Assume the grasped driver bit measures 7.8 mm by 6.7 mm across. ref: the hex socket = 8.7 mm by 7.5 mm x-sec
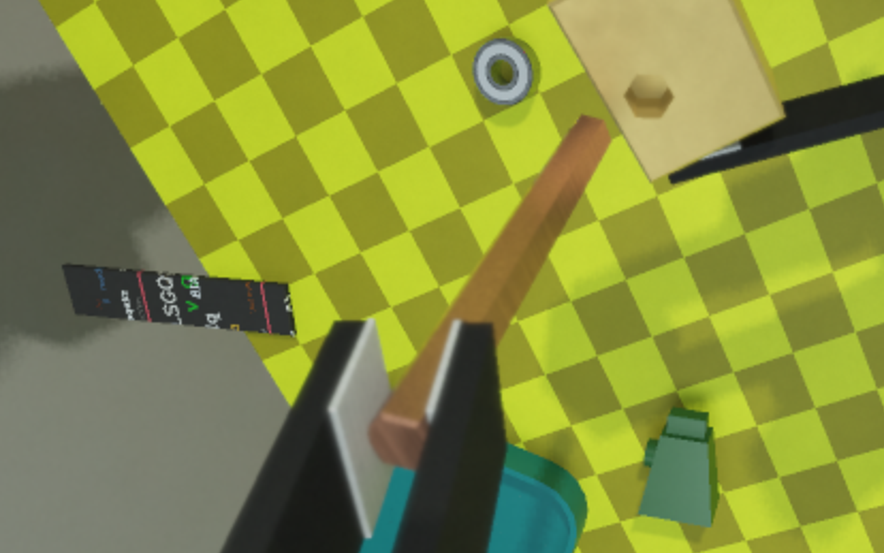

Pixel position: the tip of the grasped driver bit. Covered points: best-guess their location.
(590, 134)
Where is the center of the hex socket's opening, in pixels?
(648, 96)
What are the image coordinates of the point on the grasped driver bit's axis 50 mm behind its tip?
(501, 279)
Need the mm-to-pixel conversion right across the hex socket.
5.9
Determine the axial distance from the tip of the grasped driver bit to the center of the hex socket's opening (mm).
3 mm
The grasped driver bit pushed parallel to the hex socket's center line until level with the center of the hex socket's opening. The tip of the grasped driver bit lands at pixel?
(591, 126)
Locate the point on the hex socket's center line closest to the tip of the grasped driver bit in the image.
(648, 104)
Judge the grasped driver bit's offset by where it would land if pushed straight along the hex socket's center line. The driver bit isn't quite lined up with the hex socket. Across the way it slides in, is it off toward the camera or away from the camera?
away
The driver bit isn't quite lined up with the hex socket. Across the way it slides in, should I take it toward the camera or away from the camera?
toward
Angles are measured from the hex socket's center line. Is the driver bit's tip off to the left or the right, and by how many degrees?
The right, 10°
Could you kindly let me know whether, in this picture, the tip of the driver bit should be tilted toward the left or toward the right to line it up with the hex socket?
The tip should be tilted toward the left.
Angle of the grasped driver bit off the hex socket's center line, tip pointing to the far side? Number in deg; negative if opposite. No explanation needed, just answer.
1
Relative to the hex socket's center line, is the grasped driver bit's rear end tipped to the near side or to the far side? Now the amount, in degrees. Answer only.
near side, 1 degree
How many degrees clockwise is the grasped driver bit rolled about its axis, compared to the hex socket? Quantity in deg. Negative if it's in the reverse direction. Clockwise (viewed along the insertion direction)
8
